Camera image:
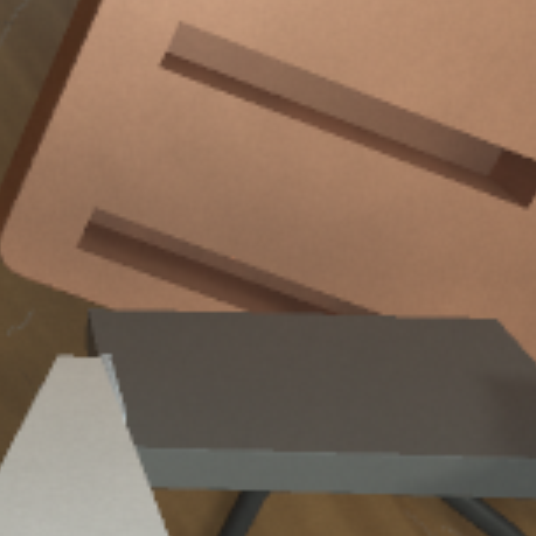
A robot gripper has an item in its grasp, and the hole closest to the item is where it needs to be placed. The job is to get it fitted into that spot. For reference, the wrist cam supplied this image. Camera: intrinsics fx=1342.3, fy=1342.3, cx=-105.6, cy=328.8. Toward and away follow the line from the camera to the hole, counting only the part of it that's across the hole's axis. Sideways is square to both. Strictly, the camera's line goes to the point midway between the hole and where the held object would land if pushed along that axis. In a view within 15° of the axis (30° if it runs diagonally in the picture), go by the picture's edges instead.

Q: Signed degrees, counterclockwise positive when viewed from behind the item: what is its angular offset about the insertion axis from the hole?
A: +20
